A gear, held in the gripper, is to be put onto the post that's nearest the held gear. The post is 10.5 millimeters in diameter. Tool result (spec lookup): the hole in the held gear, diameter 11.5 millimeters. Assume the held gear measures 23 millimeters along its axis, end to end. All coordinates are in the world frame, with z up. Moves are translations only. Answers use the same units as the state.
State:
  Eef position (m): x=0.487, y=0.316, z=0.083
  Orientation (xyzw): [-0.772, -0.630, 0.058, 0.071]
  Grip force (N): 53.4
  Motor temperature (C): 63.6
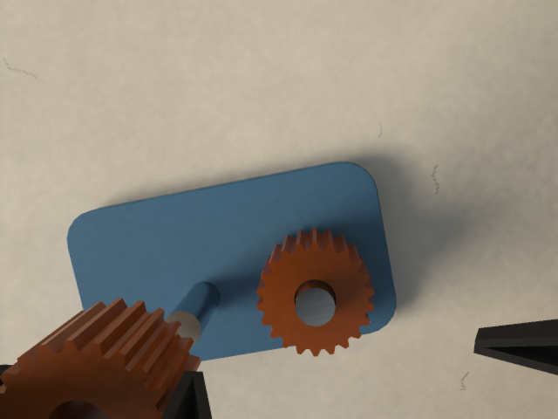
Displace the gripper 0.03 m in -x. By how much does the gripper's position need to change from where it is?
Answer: x=-0.030, y=0.000, z=0.000
